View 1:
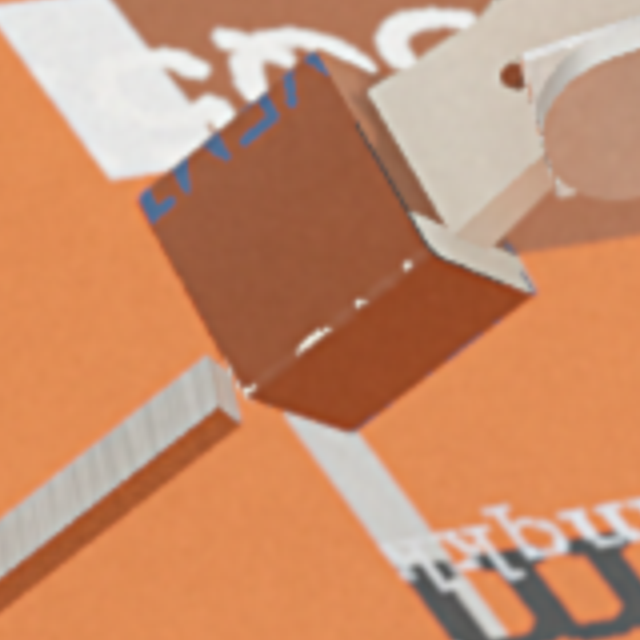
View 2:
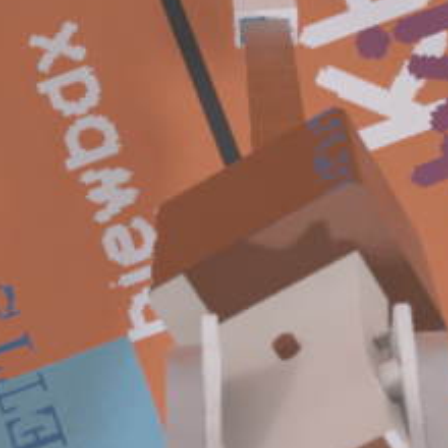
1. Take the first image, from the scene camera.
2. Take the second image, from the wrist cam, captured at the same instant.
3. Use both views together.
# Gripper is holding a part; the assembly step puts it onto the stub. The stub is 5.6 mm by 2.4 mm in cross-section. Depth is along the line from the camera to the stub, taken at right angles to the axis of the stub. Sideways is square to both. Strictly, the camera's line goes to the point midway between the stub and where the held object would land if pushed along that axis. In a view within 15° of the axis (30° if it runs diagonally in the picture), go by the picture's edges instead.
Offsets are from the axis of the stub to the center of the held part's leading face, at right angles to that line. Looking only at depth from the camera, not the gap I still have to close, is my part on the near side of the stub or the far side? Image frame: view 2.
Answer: It's on the near side.

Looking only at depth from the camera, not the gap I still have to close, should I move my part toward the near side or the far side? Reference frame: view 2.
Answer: Toward the far side.

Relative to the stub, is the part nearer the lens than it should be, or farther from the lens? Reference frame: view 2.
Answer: Nearer

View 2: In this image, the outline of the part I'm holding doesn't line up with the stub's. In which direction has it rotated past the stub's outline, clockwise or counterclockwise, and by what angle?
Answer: Counterclockwise, 28°.

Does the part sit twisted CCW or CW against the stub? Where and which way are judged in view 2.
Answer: It sits twisted 28° CCW.
